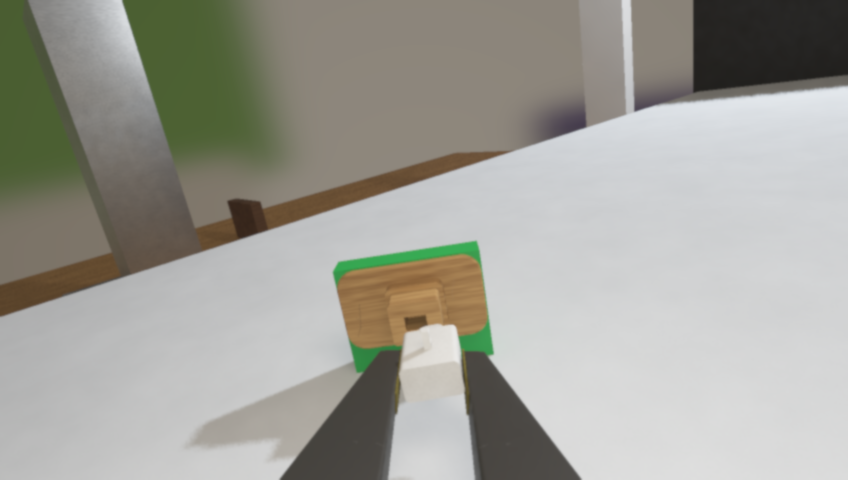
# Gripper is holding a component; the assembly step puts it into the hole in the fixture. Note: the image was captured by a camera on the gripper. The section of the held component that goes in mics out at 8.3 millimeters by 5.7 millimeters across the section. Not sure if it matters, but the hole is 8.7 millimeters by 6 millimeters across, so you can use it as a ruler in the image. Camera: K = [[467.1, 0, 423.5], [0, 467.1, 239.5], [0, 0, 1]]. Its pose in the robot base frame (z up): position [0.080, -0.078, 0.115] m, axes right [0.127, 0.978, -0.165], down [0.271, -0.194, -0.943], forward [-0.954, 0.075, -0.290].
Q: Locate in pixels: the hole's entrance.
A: x=416, y=323
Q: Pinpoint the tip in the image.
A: x=432, y=328
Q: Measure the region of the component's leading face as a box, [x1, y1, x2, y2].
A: [425, 324, 439, 333]
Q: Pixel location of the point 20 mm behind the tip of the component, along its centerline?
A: x=432, y=357
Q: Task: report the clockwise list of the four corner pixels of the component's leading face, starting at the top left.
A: x=425, y=326, x=437, y=324, x=439, y=331, x=427, y=333
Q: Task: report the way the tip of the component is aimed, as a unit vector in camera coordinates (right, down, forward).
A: [0.02, -0.30, 0.95]
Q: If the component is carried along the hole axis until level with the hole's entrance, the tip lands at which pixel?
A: x=432, y=320
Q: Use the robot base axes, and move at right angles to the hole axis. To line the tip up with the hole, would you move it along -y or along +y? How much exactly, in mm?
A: 6.5 mm -y
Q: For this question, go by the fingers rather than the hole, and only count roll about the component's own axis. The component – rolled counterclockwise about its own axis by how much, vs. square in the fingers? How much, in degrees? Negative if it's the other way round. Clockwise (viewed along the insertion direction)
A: 12
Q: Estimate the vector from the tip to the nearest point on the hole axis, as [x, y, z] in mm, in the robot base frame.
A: [-1.0, -6.5, -0.3]
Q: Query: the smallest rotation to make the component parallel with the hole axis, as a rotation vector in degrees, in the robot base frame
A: [0, 0, 0]
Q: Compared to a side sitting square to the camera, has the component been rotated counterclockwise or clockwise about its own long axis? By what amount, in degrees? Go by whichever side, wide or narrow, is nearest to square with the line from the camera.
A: 12 degrees counterclockwise
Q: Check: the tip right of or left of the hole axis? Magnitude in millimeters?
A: 6.4 mm right
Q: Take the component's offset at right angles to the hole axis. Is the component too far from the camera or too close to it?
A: Too close to the camera, by 1.6 mm.
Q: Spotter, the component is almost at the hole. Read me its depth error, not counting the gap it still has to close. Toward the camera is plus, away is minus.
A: +1.6 mm
